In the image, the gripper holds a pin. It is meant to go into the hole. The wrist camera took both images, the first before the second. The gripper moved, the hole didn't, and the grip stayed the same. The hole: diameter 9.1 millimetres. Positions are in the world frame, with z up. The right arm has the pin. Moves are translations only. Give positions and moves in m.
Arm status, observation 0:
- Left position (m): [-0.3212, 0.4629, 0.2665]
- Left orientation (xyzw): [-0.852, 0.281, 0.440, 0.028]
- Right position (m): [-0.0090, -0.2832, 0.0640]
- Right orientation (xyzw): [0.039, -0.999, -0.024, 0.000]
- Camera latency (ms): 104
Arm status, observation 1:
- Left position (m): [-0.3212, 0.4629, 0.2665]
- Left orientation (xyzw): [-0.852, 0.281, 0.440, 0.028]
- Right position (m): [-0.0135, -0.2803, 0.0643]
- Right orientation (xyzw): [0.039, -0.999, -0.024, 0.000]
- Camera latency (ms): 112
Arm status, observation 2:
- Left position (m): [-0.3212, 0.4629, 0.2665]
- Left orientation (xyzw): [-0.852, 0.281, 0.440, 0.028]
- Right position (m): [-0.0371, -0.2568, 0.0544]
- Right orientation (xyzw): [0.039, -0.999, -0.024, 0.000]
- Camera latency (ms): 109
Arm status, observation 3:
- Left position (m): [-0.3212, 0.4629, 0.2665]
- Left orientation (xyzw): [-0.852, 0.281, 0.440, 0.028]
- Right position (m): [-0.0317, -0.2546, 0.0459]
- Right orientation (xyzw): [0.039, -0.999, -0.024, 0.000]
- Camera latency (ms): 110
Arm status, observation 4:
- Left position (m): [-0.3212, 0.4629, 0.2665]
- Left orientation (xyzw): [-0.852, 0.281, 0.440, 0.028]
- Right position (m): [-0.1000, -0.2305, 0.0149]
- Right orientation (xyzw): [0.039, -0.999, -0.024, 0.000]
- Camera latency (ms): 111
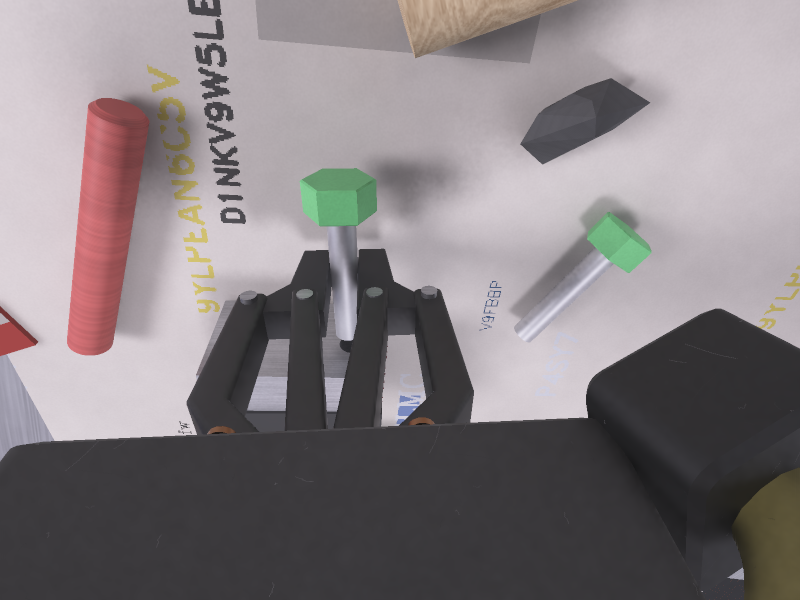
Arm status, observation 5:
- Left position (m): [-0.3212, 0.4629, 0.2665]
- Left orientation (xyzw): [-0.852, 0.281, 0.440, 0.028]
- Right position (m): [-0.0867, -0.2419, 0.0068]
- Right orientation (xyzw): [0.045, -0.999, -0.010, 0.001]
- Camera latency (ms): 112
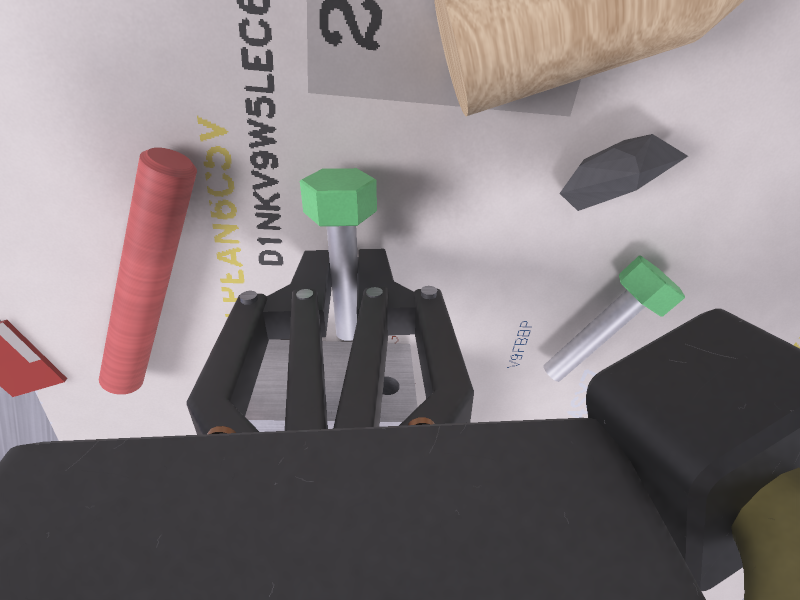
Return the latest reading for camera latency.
112 ms
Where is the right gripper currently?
[-0.0867, -0.2419, 0.0068]
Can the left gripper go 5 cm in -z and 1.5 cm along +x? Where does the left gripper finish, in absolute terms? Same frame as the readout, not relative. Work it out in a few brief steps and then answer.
Now at [-0.3212, 0.4629, 0.2665]
Move by [0.0150, 0.0000, -0.0500]
x: -0.3212 + 0.0150 = -0.3062
y: 0.4629 + 0.0000 = 0.4629
z: 0.2665 - 0.0500 = 0.2165
Final answer: [-0.3062, 0.4629, 0.2165]
